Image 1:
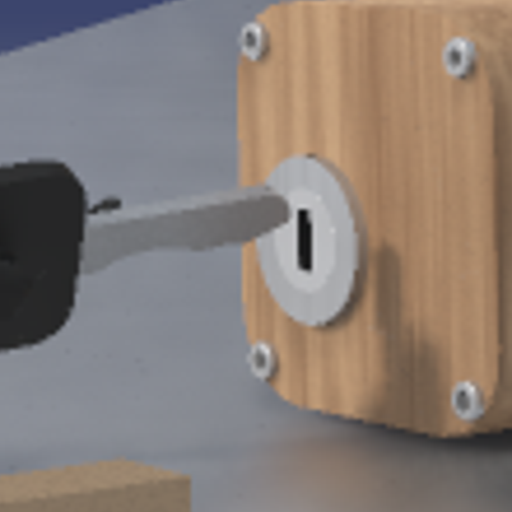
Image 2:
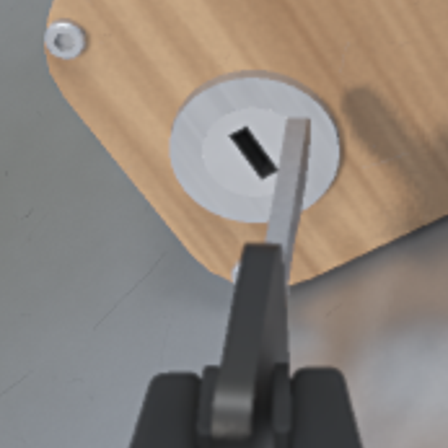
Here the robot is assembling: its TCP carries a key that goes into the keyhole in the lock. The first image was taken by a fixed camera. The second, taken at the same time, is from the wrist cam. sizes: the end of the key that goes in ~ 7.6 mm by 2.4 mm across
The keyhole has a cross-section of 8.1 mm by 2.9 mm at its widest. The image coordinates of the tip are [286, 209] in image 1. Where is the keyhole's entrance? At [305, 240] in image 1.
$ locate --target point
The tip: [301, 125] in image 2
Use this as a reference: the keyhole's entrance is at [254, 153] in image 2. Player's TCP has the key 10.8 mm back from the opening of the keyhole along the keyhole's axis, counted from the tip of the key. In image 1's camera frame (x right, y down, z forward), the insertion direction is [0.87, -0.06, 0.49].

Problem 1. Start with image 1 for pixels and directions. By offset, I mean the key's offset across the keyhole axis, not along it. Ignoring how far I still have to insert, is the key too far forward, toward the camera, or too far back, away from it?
It's too far forward.
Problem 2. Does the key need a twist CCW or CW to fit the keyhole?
It needs a 30° twist CCW.
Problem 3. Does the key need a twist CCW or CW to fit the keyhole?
It needs a 30° twist CCW.
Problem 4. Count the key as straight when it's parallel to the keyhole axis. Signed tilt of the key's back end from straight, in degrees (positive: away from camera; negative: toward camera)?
+10°
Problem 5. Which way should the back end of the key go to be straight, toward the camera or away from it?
Toward the camera, by 10°.
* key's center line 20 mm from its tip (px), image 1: [144, 234]
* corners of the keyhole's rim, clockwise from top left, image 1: [297, 208], [310, 210], [312, 272], [299, 270]
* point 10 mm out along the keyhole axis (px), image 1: [242, 247]
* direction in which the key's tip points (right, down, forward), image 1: [0.93, -0.14, 0.34]
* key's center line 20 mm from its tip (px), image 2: [281, 244]
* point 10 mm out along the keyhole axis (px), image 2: [250, 196]
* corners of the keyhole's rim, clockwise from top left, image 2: [228, 135], [246, 125], [279, 170], [261, 180]
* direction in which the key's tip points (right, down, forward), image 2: [0.13, -0.77, 0.63]
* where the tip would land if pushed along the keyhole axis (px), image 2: [302, 80]
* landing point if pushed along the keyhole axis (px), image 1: [354, 202]
